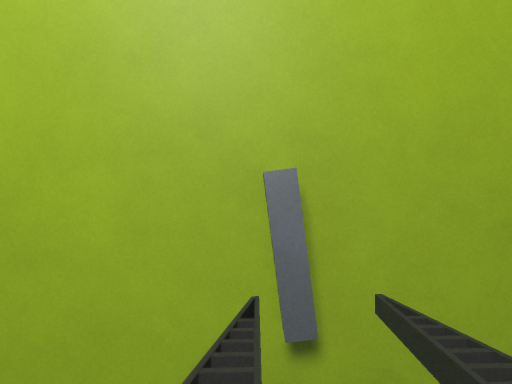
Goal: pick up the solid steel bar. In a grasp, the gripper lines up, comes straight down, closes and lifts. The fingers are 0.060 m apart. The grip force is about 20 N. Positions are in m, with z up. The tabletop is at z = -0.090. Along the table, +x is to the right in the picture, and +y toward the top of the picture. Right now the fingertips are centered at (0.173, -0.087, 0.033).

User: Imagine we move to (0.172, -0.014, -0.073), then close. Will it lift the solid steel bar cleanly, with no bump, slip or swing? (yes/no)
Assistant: no

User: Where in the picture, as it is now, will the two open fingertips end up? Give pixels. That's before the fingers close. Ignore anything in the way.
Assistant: (256, 174) and (323, 173)

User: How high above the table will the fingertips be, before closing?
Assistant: 0.017 m

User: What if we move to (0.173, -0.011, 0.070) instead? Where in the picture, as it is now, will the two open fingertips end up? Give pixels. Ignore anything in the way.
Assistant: (260, 148) and (417, 145)

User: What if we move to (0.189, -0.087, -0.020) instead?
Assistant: (280, 274) and (364, 272)

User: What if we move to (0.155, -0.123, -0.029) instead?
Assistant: (234, 319) and (314, 317)

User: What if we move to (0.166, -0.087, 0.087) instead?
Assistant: (239, 375) and (425, 372)
